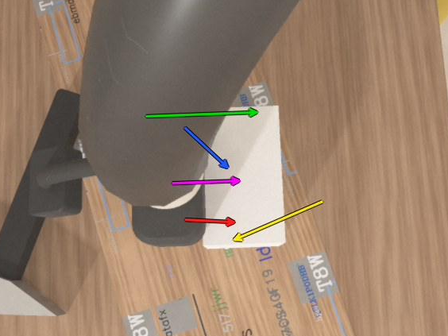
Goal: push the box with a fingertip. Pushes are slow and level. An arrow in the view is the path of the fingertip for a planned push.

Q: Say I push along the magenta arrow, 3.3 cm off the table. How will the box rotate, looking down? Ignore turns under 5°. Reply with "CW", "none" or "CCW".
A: none
